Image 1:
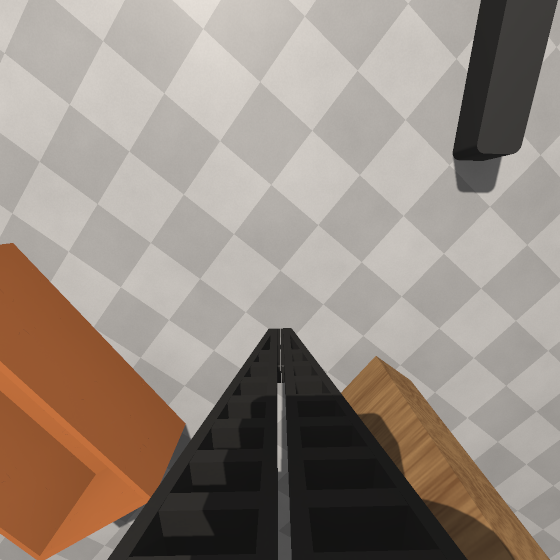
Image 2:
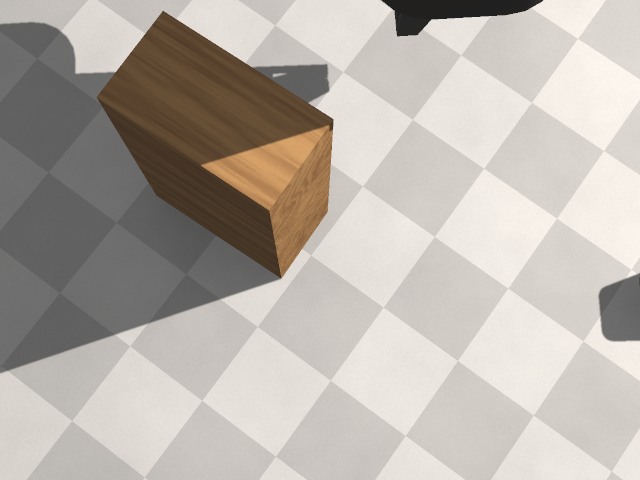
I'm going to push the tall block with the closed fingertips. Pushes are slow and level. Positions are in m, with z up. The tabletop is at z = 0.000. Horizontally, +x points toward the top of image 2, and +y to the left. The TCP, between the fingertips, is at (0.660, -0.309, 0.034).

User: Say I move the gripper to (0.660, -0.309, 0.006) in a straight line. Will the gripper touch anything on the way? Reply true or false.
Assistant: false

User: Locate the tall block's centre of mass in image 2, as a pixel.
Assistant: (230, 163)
